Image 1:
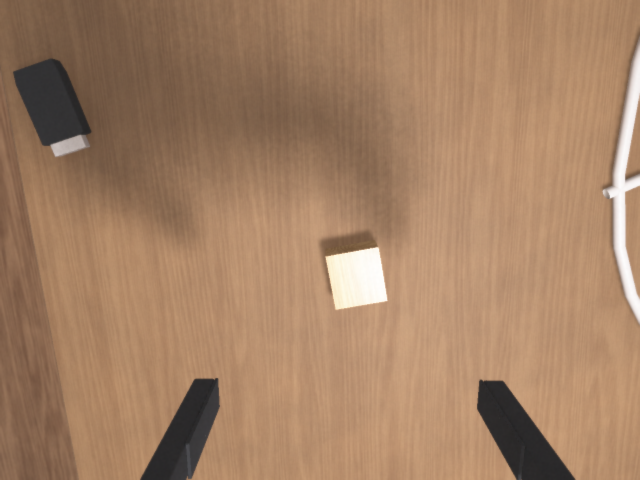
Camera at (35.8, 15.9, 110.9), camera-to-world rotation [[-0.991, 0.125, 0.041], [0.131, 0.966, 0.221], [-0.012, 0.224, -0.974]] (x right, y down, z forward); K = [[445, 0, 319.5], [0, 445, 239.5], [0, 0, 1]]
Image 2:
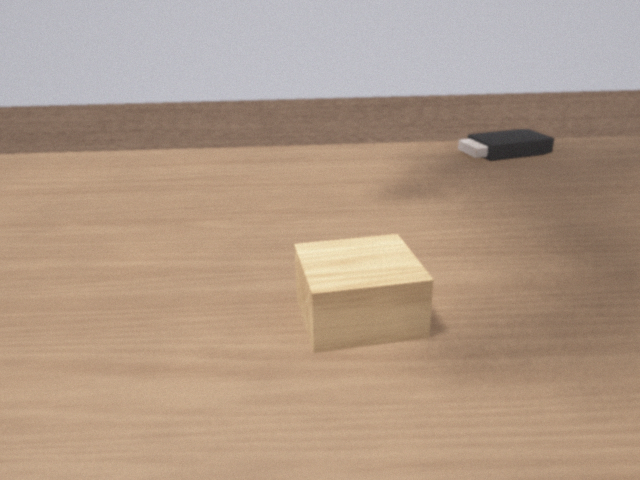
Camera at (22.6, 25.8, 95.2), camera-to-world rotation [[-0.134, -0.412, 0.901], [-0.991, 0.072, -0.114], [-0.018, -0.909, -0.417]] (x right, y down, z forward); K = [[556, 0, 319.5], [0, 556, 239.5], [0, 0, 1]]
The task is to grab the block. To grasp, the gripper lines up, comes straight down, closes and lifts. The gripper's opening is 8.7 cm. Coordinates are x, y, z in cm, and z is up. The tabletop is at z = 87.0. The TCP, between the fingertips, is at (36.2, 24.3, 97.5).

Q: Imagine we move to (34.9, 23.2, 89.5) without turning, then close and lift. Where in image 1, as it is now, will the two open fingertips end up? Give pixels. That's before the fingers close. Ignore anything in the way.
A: (276, 282) and (449, 283)

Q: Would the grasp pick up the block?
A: No.

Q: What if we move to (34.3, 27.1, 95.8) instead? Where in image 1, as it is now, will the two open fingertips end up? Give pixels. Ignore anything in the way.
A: (290, 426) and (516, 428)
